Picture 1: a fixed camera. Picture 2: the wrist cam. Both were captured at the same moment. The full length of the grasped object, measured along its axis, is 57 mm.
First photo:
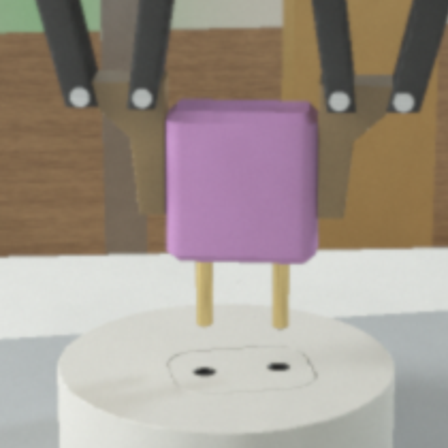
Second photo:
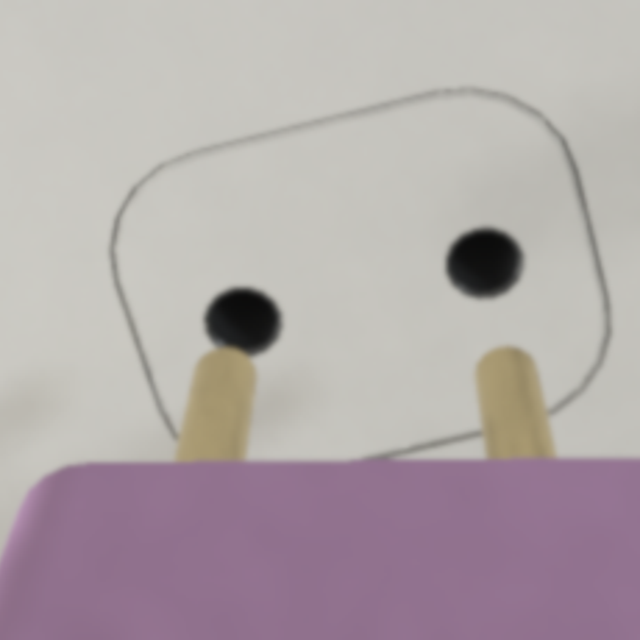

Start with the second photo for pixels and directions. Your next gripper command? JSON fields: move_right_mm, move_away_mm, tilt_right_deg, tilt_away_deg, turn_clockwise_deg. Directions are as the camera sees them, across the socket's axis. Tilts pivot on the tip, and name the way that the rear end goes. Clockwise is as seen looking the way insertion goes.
{"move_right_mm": -0.2, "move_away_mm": 0.4, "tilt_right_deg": 0, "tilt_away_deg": 0, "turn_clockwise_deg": -15}
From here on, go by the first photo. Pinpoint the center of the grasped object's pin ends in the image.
(242, 325)
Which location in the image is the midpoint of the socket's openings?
(241, 369)
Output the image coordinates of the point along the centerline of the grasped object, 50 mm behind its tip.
(242, 134)
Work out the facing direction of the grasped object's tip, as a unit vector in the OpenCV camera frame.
[0.02, 0.94, 0.34]
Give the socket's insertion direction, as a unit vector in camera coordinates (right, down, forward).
[0.02, 0.94, 0.34]
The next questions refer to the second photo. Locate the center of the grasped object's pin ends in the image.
(365, 371)
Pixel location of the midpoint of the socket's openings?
(363, 293)
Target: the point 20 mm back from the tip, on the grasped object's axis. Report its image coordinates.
(366, 571)
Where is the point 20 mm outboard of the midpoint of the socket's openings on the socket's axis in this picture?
(363, 449)
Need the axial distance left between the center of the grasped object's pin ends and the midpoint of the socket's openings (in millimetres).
12 mm
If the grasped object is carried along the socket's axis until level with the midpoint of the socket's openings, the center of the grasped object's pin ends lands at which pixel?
(365, 288)
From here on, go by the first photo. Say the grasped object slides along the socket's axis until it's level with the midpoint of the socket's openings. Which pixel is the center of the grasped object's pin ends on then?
(242, 368)
